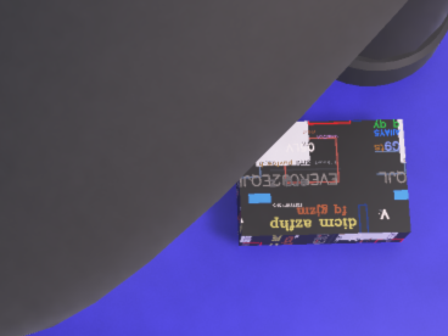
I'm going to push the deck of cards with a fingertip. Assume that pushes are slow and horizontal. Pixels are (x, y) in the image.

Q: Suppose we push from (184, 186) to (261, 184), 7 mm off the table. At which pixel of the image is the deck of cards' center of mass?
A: (319, 183)

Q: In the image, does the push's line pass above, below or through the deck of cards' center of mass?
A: Through it

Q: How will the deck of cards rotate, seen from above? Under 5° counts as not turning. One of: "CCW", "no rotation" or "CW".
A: no rotation
